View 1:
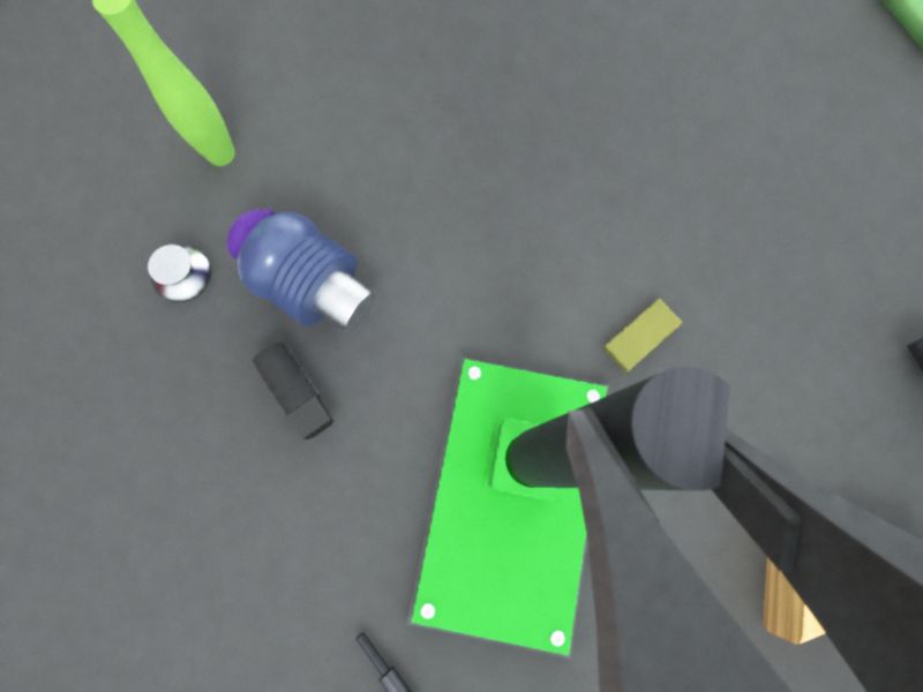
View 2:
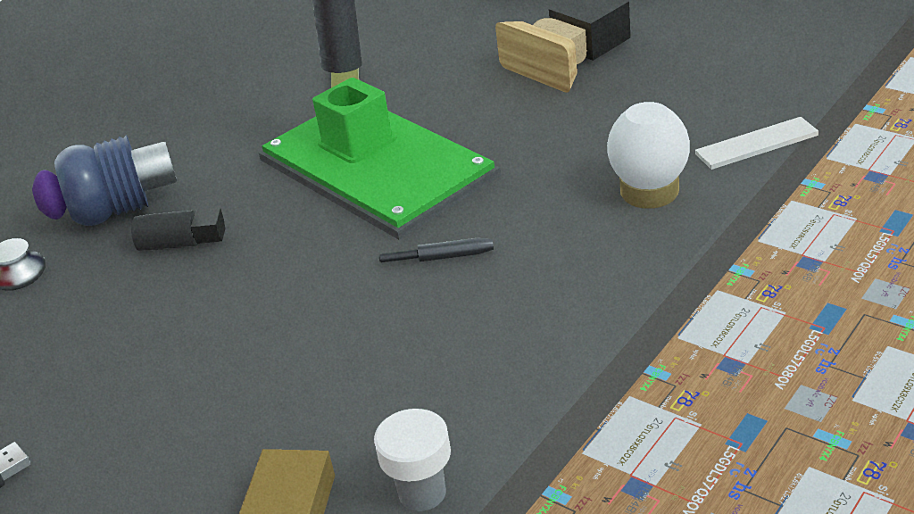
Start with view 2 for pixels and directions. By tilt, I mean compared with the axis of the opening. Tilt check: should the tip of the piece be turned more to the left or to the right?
right
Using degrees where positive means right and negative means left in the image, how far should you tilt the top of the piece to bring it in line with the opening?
-4°
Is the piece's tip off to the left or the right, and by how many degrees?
The left, 4°
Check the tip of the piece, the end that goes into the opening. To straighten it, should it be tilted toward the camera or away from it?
Away from it
